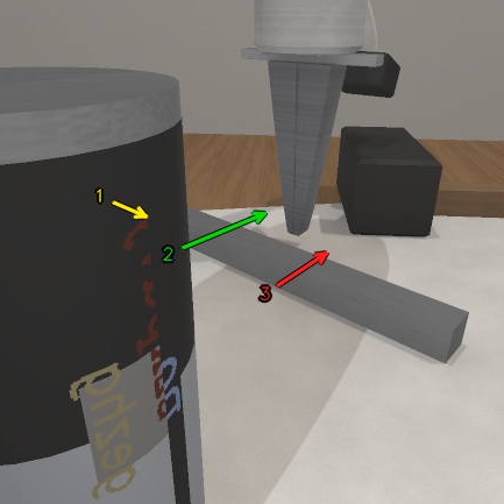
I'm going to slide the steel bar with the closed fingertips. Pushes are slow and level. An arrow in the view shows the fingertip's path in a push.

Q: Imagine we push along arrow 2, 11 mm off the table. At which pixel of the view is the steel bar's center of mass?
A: (266, 258)

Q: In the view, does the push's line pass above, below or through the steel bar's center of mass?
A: Above it

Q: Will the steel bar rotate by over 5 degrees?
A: Yes
